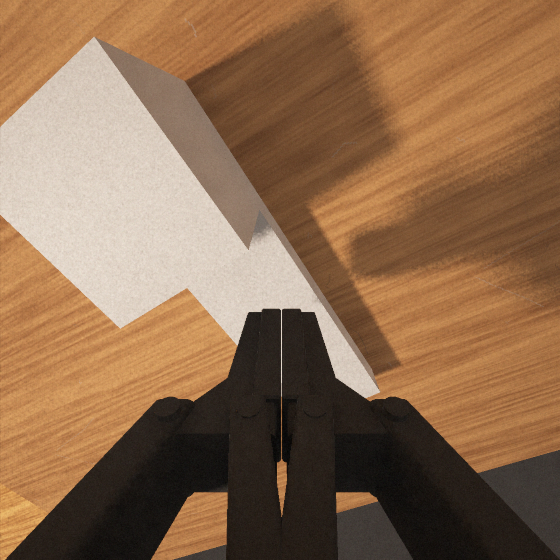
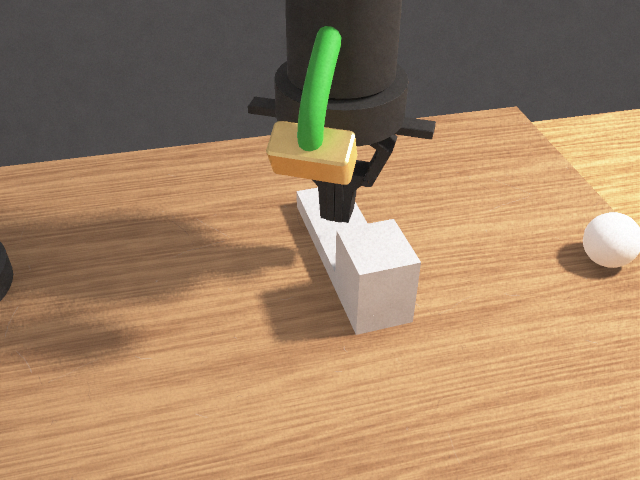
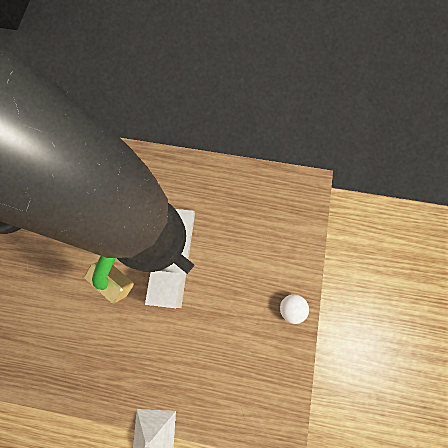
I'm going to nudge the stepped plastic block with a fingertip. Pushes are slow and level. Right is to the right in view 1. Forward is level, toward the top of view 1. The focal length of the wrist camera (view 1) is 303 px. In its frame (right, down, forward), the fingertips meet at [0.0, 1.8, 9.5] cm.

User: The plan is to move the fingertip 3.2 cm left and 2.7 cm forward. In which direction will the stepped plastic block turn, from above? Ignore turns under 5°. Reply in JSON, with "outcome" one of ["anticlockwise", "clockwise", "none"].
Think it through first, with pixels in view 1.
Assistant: The push goes from [281, 336] to [166, 257].
In view 1, it goes mostly left.
The center of mass is at [219, 255]. Projected to the push's height, it's at [205, 284].
The push's line passes through the center of mass.
Pushing left, through the center of mass, slides it with almost no turn.
Answer: {"outcome": "none"}

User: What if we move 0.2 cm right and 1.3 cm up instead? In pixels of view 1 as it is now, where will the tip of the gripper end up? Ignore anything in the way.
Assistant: [287, 366]

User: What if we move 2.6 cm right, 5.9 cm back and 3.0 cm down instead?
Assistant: [333, 397]
